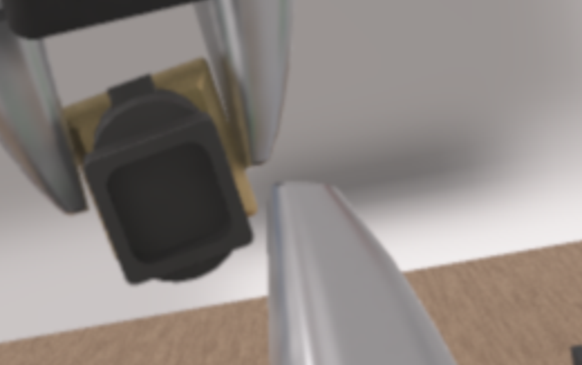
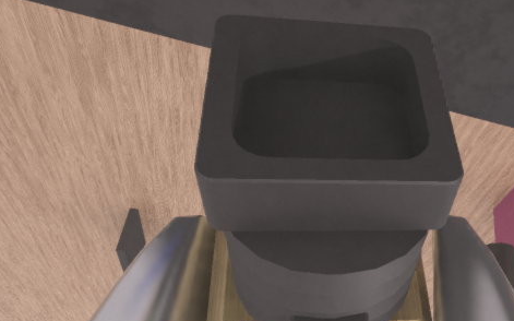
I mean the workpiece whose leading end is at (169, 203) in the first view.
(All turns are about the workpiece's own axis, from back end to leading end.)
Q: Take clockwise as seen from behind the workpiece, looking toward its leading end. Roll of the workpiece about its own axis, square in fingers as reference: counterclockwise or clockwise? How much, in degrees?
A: clockwise, 8 degrees
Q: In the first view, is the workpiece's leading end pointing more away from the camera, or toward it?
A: toward
